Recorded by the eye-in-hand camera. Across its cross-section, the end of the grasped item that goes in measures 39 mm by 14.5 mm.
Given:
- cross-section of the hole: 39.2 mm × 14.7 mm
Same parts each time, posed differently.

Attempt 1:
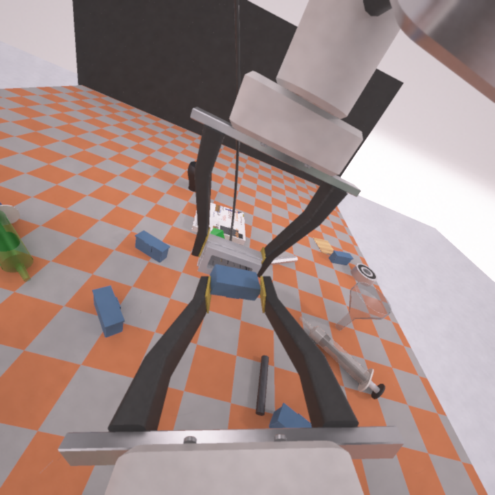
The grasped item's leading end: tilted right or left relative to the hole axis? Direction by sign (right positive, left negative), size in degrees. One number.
-7
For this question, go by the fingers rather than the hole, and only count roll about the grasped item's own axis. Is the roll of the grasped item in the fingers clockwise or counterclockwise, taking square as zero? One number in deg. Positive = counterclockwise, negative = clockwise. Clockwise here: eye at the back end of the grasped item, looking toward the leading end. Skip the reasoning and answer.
-25
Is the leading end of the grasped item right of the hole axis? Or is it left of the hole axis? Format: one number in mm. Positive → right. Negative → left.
3.2
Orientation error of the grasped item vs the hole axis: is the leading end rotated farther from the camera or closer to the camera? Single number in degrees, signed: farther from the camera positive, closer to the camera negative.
-13
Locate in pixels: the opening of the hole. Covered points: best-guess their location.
[229, 268]
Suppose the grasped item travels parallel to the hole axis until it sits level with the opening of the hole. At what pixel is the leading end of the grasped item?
[233, 268]

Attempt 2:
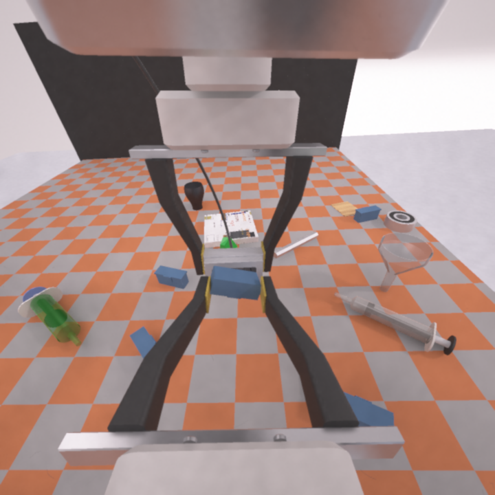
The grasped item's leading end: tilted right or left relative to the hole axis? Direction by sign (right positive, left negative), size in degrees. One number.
-5
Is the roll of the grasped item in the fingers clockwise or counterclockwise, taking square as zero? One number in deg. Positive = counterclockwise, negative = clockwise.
-16
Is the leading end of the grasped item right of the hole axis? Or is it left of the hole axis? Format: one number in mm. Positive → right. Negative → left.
-0.6
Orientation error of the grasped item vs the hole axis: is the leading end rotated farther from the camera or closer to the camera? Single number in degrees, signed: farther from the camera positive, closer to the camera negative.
0
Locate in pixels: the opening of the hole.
[234, 275]
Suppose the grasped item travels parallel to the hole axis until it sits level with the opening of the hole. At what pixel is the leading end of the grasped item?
[233, 273]

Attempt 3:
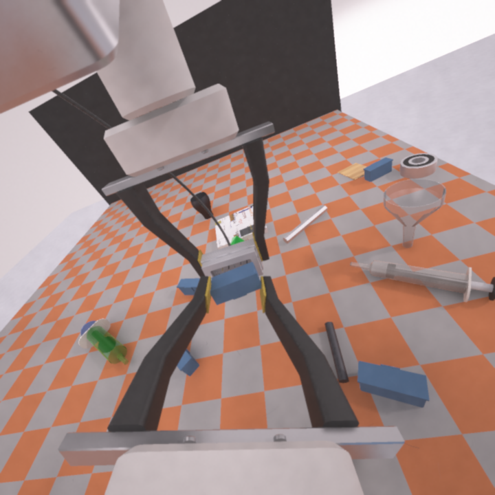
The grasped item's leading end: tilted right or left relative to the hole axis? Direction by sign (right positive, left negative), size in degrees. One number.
-3
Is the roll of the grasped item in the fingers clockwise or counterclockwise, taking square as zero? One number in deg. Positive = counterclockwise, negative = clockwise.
23
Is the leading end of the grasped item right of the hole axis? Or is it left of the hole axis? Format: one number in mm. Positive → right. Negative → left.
1.8
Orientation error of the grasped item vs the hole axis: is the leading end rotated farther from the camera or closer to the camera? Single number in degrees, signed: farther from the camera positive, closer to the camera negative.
2
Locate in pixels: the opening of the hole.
[232, 271]
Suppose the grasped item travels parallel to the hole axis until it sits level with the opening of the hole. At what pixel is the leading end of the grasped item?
[234, 268]

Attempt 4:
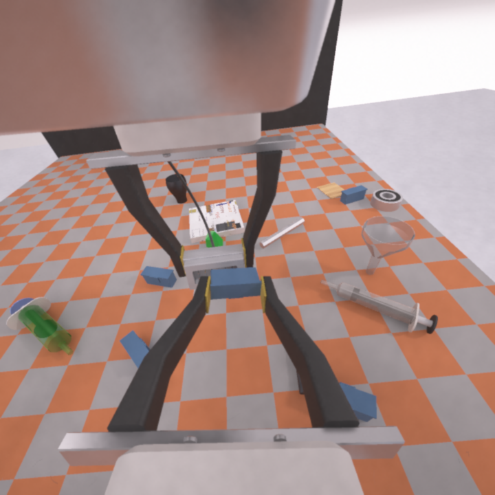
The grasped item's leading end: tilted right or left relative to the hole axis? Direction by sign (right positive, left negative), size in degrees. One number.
-2
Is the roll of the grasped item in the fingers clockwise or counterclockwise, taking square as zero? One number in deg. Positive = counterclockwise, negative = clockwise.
-2
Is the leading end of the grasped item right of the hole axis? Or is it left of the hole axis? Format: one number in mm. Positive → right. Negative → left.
15.2
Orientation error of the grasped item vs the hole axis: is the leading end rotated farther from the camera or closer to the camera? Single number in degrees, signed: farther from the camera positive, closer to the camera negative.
-3
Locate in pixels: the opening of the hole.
[215, 275]
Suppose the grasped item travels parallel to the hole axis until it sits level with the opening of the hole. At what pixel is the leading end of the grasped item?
[232, 271]

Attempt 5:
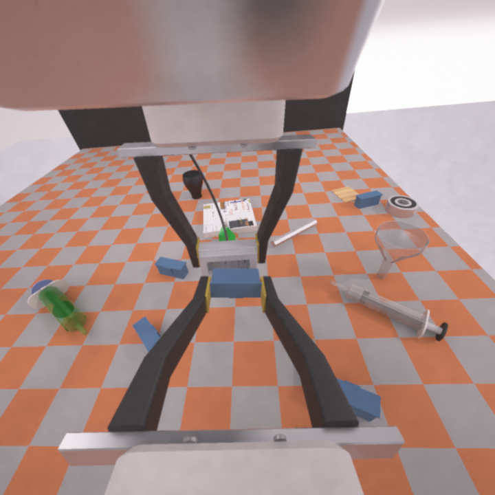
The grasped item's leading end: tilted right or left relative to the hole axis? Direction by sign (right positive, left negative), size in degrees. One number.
2
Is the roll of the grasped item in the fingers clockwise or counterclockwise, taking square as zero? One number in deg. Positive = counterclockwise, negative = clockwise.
0
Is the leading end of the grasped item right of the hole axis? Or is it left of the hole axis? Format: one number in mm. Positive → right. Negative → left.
5.9
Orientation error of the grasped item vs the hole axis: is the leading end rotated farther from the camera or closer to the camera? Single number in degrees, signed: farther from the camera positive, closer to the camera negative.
0
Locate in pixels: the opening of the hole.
[228, 267]
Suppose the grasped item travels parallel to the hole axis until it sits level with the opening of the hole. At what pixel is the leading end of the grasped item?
[235, 266]

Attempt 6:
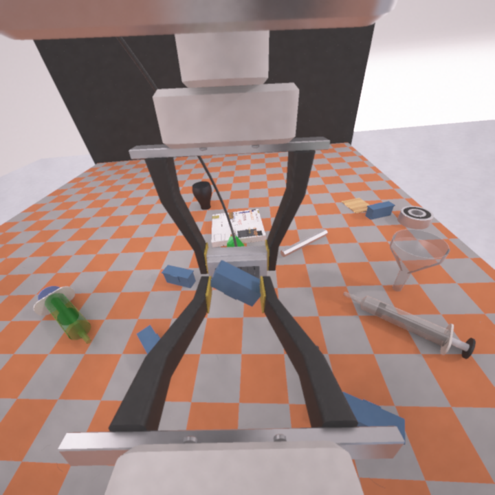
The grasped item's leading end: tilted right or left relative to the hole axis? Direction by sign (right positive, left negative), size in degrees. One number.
7
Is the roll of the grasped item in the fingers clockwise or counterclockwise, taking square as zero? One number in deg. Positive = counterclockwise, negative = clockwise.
-28
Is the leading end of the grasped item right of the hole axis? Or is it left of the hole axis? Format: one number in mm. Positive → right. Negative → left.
0.0
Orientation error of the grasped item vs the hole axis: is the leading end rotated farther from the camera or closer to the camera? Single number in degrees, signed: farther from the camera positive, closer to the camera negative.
-1
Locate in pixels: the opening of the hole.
[237, 274]
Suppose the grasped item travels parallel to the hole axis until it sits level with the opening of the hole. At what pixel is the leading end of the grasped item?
[237, 274]

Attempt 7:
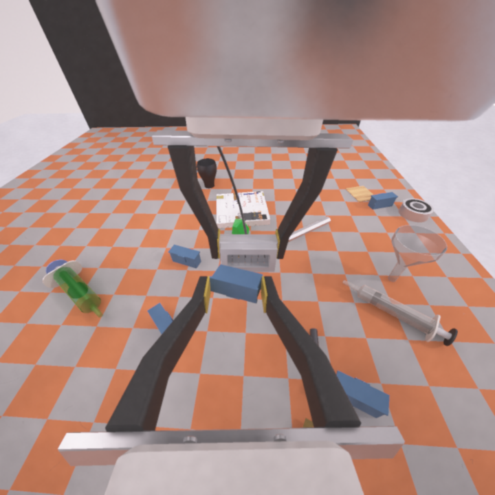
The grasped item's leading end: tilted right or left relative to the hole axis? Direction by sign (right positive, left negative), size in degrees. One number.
20
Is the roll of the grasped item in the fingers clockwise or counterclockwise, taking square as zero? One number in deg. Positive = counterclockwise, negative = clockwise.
0
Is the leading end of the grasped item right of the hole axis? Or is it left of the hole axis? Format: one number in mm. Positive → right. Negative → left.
-7.5
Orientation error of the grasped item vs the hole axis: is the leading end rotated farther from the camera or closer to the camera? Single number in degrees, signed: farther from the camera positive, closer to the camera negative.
2
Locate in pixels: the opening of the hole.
[248, 261]
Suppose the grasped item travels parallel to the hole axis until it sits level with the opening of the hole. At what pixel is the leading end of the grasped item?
[240, 263]

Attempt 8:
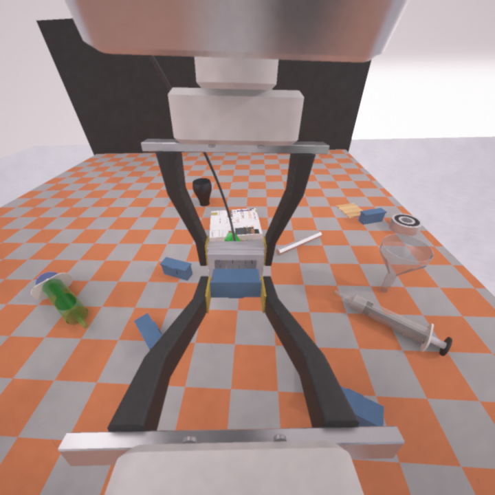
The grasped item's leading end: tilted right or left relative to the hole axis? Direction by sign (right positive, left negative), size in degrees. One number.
0
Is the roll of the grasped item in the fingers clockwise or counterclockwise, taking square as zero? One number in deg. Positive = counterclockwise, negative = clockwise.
0
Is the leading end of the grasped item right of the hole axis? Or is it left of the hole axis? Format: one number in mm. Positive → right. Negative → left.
0.0
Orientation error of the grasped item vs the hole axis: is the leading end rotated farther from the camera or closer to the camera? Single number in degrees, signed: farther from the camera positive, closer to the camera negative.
0
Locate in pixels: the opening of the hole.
[235, 266]
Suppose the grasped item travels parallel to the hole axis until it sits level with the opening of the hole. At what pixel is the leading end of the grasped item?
[235, 266]
